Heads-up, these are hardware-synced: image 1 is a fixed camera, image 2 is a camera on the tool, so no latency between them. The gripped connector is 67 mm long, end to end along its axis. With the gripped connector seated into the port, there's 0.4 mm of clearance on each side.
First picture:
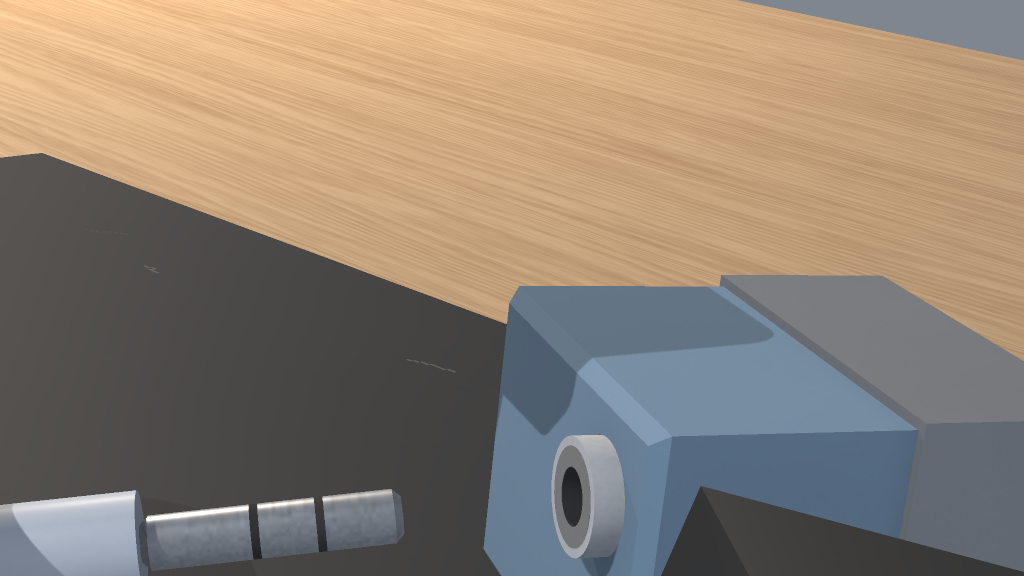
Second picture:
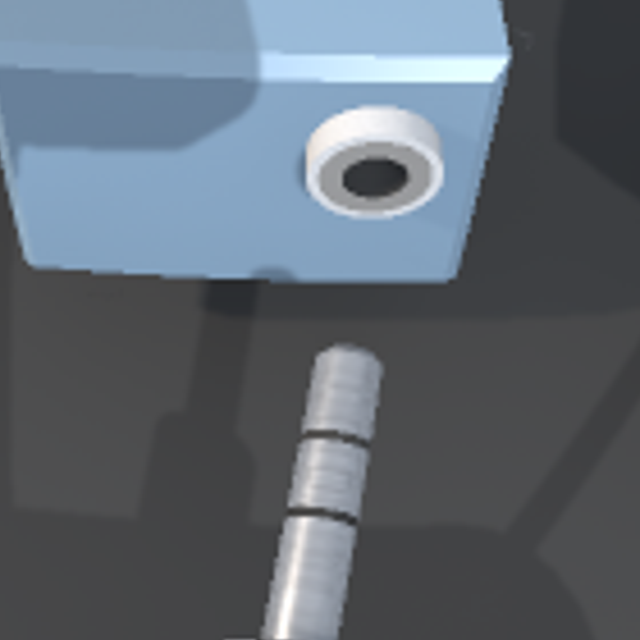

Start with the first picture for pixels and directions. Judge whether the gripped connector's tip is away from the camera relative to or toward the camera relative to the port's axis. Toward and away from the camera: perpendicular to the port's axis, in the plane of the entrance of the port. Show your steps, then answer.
The first picture: tip at (402, 515), port at (572, 496)
The second picture: tip at (350, 353), port at (375, 178)
Let g be the gap along the axis, d the offset away from the first picture's camera, and s the offset downward in the first picture
s ≈ 1.4 mm
In the first picture it looks 19.9 mm out along the axis: 0.94 g + 0.35 d = 19.9
In the second picture it looks -3.3 mm across the axis (right is positive): -0.95 d + 0.31 s = -3.3
Solving: g = 19.7 mm, d = 3.9 mm
Answer: Away

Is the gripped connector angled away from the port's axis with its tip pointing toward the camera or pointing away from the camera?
Toward

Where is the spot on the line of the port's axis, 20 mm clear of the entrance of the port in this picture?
(408, 502)

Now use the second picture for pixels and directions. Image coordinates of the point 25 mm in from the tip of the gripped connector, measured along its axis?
(306, 602)

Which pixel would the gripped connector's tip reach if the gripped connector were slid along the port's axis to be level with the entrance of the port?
(345, 194)

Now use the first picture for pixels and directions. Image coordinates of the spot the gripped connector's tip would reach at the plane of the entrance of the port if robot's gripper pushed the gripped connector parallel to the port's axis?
(561, 508)

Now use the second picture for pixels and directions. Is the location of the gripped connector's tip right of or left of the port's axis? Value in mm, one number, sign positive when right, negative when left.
-3.2
